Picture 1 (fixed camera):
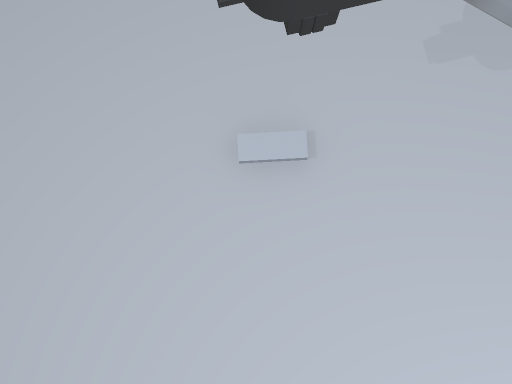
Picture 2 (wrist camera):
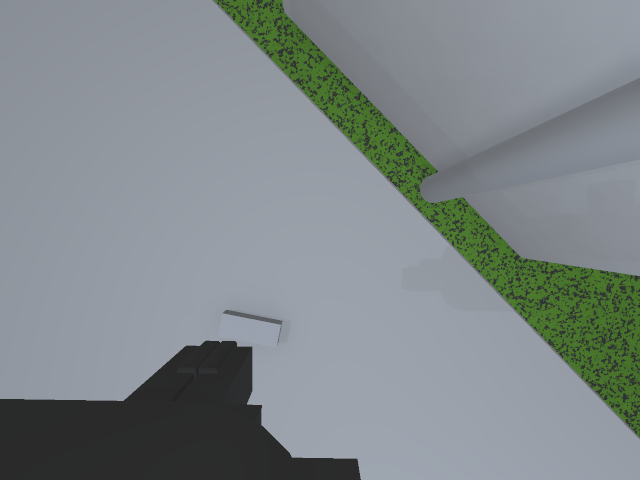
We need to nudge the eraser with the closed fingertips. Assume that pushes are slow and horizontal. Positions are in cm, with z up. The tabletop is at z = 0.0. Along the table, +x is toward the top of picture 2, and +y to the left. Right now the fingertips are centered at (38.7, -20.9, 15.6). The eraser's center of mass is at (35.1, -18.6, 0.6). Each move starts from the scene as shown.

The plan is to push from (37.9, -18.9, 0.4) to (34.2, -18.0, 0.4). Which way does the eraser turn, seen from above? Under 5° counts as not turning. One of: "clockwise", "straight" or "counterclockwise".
counterclockwise

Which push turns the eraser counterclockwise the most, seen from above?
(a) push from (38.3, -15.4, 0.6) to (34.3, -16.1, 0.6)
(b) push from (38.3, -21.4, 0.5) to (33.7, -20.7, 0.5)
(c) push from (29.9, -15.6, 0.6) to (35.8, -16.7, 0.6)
(a)

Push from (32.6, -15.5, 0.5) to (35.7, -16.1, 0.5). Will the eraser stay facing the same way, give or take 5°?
No

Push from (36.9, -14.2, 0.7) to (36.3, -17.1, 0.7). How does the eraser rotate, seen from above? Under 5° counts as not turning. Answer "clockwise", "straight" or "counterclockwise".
clockwise

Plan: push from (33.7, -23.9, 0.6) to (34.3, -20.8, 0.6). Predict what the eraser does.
It slides along with almost no turn.

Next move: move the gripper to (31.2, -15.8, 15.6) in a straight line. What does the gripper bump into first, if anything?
Nothing

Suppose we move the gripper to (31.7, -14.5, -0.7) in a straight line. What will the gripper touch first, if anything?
The table

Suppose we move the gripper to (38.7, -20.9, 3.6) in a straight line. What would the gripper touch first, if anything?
Nothing
